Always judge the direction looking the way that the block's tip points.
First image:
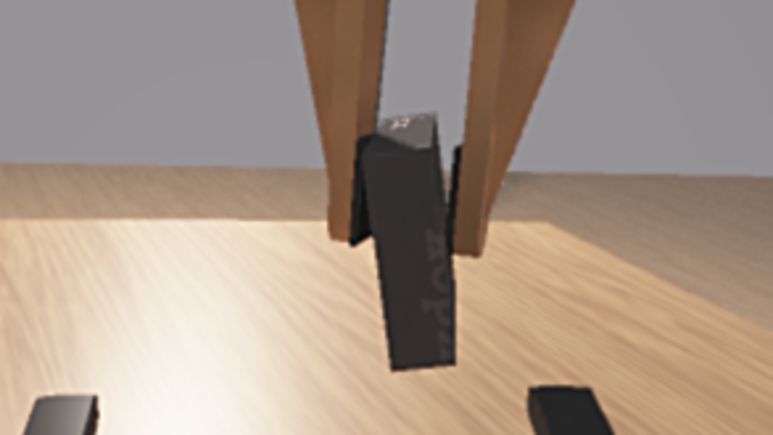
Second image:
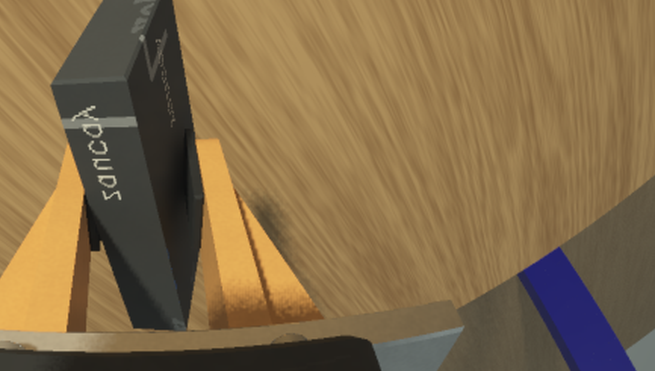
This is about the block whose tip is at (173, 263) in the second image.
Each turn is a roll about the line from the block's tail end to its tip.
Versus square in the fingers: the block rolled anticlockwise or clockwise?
Clockwise
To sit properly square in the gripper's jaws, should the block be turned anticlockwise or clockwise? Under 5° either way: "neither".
Anticlockwise
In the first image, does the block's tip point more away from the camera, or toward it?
Toward
